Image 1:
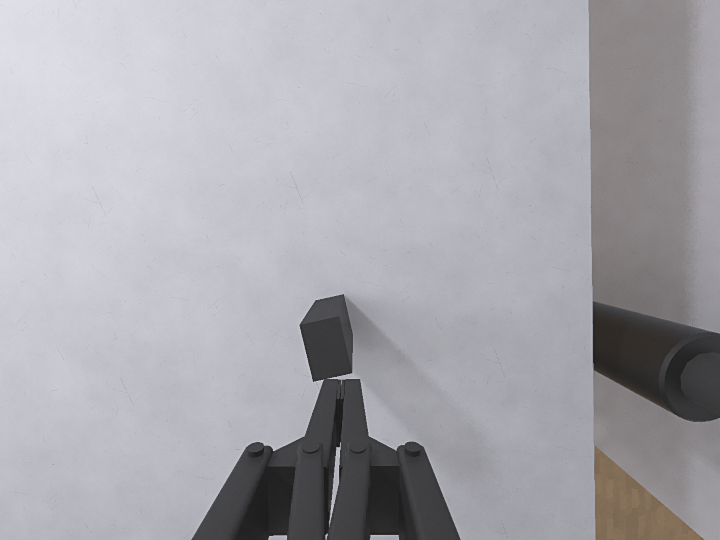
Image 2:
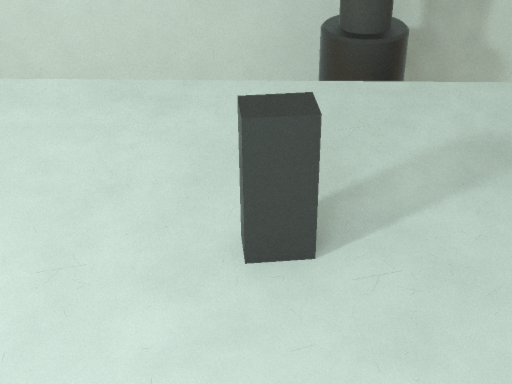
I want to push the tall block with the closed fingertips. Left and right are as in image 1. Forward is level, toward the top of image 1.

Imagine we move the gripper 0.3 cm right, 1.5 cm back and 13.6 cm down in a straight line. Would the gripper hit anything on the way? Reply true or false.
true
